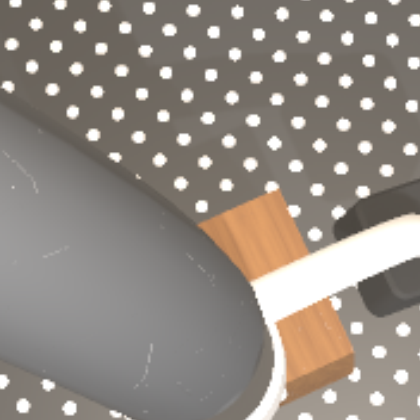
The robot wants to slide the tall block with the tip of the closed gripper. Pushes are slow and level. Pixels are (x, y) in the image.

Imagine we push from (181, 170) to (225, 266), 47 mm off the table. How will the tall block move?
It slides, and turns counterclockwise by about 10° (seen from above).
